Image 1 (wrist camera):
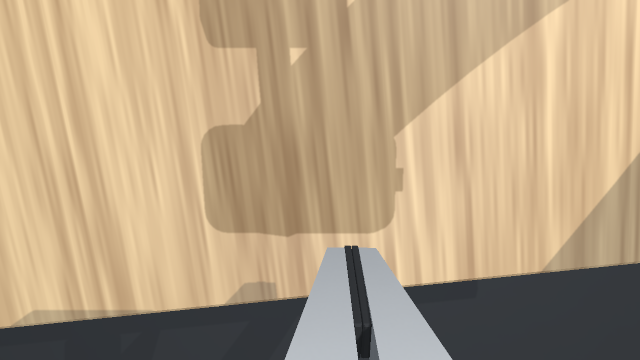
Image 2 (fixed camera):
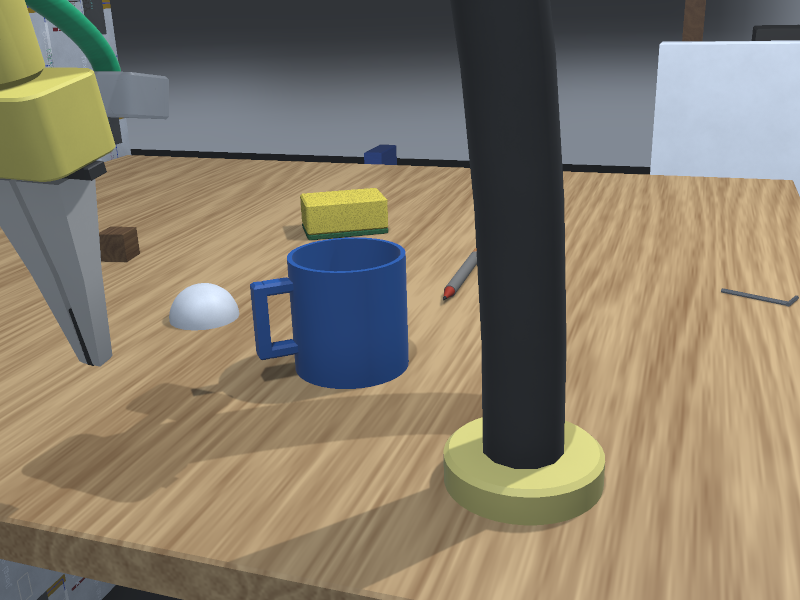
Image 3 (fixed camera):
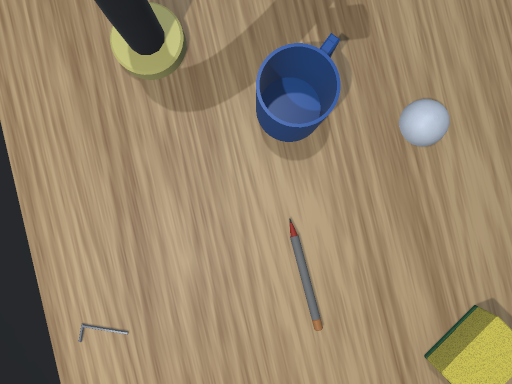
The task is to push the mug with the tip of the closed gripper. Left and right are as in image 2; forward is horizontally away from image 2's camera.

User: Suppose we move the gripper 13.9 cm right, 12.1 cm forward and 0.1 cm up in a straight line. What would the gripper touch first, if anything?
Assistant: The mug
